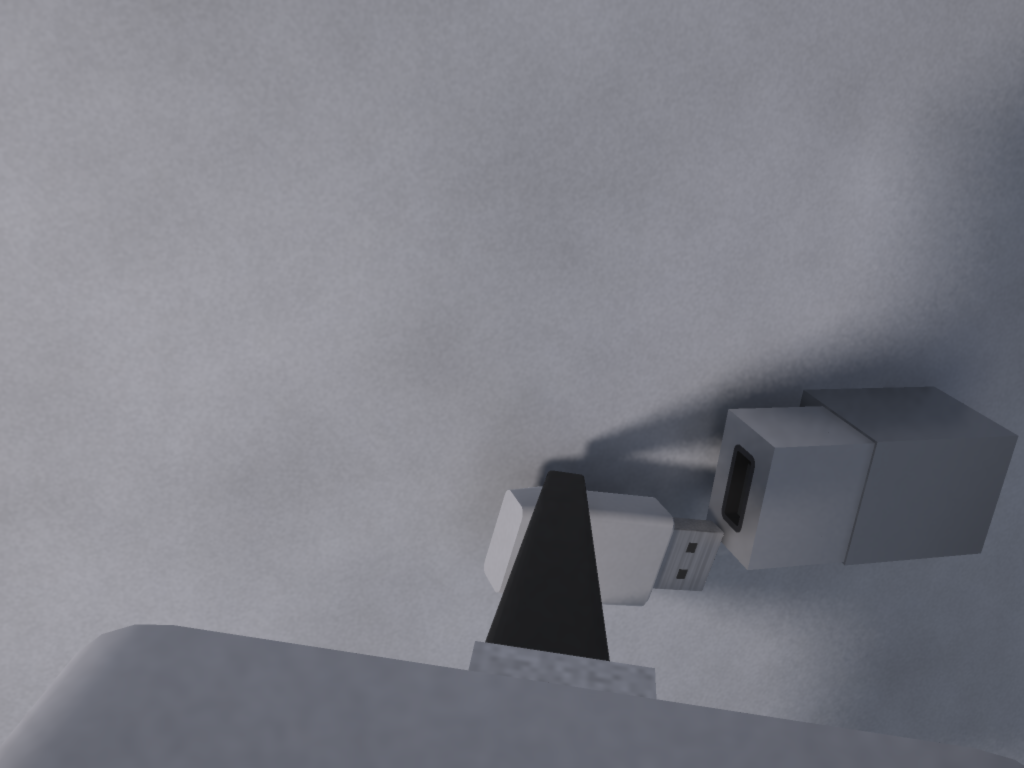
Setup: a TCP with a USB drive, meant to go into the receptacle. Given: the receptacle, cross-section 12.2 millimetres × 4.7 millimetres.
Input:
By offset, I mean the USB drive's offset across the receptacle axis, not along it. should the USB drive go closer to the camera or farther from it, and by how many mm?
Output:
closer to the camera, 10.4 mm

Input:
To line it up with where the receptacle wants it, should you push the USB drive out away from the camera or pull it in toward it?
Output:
Pull in

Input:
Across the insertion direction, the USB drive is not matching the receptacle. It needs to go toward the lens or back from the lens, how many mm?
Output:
Toward the lens, 10.4 mm.

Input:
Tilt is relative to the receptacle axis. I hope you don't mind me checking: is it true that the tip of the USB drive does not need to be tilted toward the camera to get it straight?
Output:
No

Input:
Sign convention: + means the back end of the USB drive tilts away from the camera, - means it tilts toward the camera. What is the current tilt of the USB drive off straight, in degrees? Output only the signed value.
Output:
-7

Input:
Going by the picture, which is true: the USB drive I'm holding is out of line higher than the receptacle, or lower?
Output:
lower

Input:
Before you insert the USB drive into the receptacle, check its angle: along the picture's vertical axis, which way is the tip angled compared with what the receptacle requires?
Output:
Down

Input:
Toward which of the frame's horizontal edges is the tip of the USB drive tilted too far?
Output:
Toward the bottom edge

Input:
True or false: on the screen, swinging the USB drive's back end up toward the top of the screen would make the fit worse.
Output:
True
